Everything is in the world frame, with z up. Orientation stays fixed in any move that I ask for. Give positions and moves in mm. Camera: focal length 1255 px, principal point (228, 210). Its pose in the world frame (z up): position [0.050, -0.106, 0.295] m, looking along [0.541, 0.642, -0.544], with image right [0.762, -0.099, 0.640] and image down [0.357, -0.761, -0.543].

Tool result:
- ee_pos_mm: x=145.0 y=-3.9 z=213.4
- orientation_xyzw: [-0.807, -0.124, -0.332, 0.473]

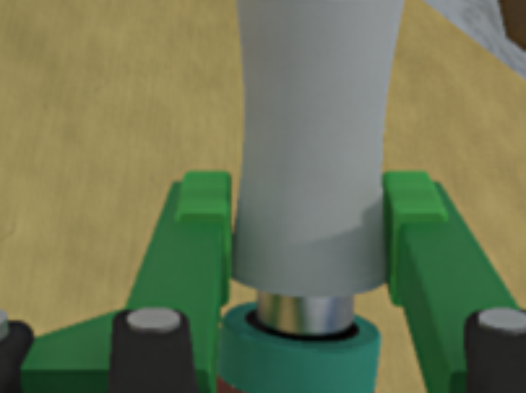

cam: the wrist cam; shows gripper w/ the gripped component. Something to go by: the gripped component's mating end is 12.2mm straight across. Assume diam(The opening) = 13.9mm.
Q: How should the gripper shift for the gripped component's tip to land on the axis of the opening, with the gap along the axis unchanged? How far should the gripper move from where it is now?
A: x=1.4 y=2.5 z=-1.3
